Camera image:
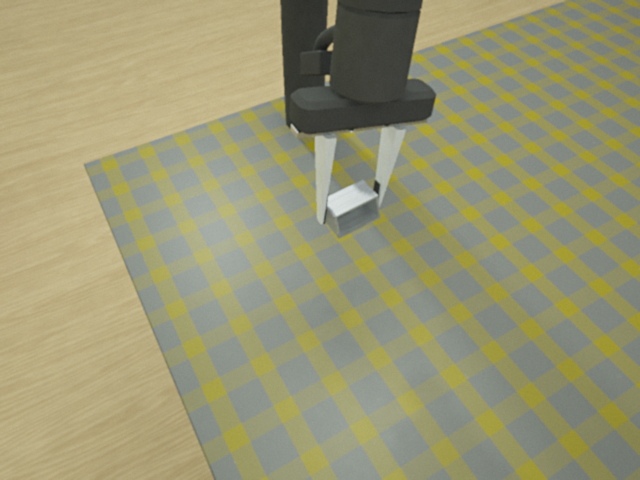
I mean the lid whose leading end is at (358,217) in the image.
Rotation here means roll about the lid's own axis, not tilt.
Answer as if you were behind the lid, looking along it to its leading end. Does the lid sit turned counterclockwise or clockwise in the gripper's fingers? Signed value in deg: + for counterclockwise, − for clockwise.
-16.8
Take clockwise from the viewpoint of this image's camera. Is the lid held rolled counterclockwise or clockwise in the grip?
counterclockwise
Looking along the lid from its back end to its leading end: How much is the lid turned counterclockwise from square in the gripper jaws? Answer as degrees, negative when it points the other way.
-16.8
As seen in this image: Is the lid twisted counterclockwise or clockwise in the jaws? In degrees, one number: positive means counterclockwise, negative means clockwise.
16.8
